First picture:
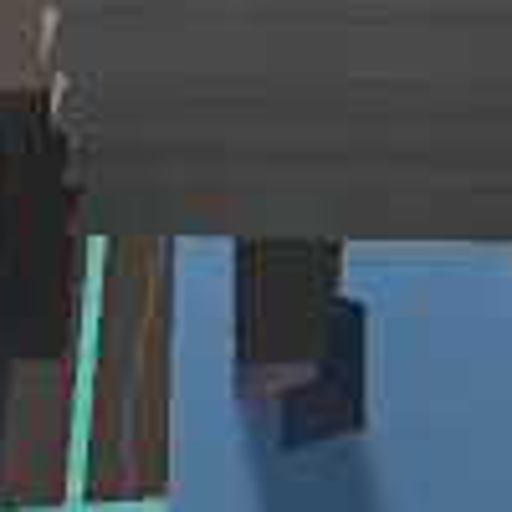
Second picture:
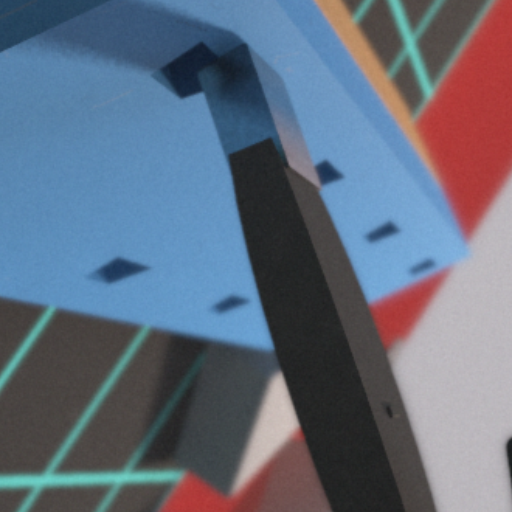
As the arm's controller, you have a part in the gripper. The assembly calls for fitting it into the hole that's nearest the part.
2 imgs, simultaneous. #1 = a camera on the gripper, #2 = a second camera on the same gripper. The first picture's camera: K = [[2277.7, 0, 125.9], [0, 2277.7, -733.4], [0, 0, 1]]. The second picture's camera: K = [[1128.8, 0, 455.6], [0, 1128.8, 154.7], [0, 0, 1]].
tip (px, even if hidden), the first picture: [273, 319]
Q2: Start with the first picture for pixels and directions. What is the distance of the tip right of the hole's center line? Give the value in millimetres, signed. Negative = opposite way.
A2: -3
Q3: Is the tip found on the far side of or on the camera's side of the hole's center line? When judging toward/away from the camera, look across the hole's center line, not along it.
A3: far side
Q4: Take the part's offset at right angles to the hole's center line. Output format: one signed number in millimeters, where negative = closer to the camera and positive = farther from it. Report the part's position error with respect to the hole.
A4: 3
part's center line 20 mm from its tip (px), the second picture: [310, 282]
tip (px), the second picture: [237, 70]
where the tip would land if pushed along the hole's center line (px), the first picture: [273, 321]
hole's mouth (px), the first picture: [323, 363]
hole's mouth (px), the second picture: [194, 74]
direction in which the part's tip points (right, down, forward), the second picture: [-0.35, -0.90, 0.25]
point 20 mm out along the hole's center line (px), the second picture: [280, 285]
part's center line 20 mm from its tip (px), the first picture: [279, 211]
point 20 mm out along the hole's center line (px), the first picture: [314, 257]
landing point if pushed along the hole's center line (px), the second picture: [236, 67]
